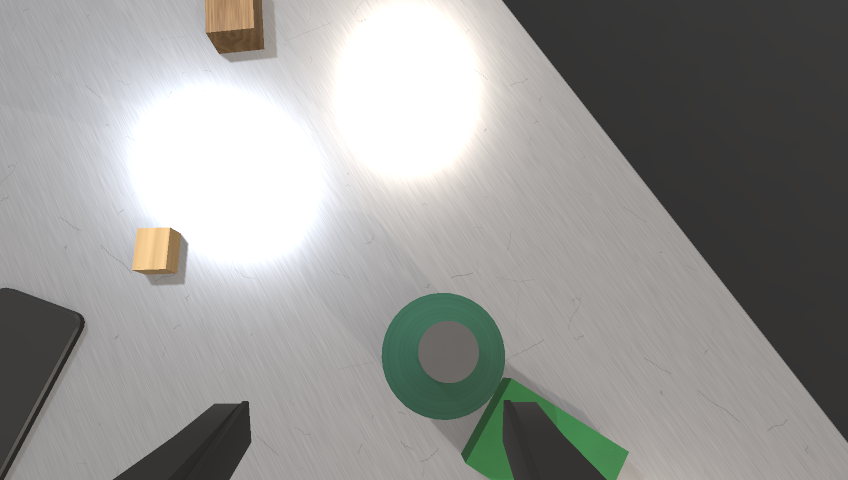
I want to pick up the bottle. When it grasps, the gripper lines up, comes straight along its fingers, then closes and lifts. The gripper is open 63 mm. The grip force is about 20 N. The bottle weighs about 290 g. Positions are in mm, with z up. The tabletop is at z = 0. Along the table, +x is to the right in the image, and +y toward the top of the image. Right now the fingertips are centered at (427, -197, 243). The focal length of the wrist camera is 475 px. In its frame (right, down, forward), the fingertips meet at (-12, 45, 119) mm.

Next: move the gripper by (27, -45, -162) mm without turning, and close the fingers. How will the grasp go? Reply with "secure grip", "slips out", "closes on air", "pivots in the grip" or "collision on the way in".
closes on air

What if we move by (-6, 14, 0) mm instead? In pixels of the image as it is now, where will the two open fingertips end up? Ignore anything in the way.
(232, 361) and (477, 360)

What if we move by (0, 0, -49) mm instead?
(297, 406) and (478, 405)

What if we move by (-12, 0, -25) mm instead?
(239, 412) and (449, 411)

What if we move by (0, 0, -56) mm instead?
(303, 404) and (475, 403)

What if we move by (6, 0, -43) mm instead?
(310, 407) and (496, 406)

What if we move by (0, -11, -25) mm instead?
(275, 451) and (489, 449)

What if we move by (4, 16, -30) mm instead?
(298, 359) and (495, 358)
